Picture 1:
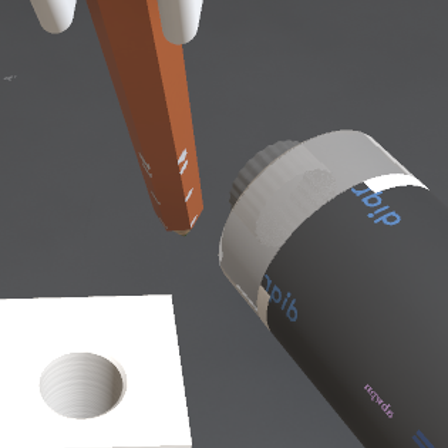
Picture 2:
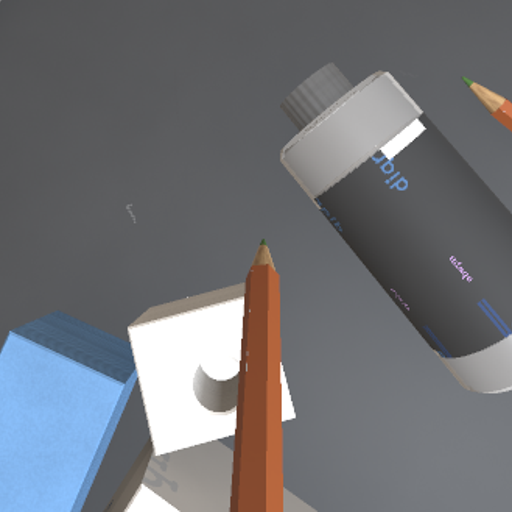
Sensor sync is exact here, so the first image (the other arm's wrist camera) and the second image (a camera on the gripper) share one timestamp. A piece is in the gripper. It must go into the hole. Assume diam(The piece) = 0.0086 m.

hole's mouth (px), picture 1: (80, 381)
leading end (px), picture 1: (184, 234)
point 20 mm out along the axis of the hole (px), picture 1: (81, 301)
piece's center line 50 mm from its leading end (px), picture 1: (162, 137)
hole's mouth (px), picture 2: (219, 384)
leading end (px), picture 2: (263, 240)
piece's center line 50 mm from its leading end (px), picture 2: (259, 383)
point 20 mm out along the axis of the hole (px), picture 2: (217, 406)
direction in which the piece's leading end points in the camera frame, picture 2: [0.08, -0.40, 0.91]
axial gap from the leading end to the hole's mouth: 1.9 mm
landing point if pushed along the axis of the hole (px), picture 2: (263, 240)
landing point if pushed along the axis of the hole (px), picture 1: (183, 241)
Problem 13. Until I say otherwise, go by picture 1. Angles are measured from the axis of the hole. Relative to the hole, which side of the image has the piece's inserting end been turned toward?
Right
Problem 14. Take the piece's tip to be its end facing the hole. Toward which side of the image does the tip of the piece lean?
Right
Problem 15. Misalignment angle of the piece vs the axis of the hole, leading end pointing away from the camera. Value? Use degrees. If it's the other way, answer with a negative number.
33
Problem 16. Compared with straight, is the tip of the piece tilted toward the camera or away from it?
The tip is tilted 33° away from the camera.
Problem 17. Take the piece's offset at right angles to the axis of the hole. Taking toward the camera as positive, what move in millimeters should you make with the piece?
36.7 mm
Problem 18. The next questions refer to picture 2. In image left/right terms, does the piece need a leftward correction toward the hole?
Yes
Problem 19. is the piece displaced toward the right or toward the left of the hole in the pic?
toward the right
